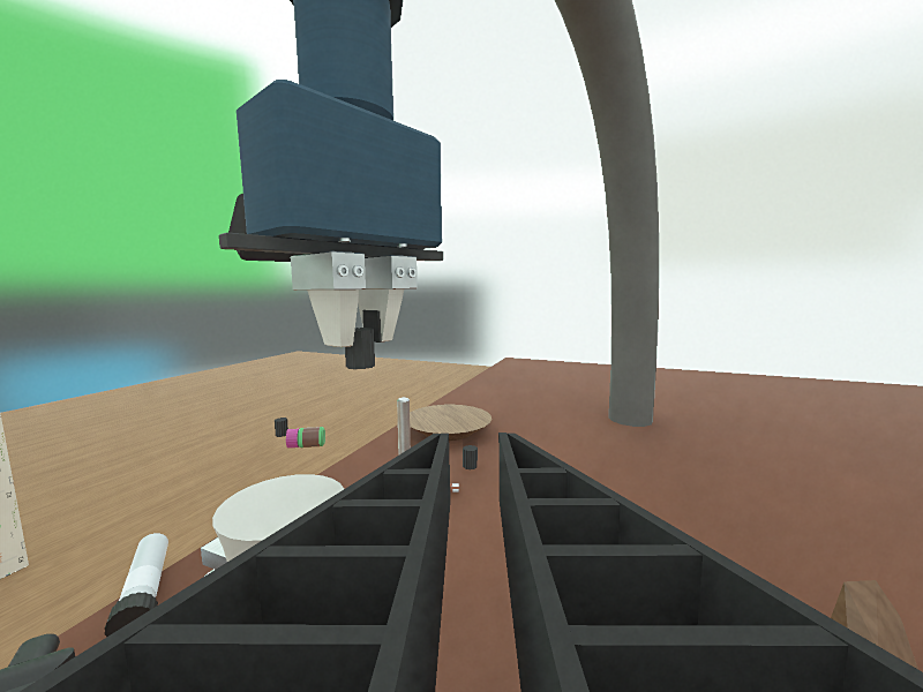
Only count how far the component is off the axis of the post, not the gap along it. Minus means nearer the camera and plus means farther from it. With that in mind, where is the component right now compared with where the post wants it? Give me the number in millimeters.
+14.3 mm

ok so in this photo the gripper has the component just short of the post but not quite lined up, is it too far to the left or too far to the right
too far to the left

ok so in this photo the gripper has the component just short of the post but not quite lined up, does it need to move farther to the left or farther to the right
farther to the right
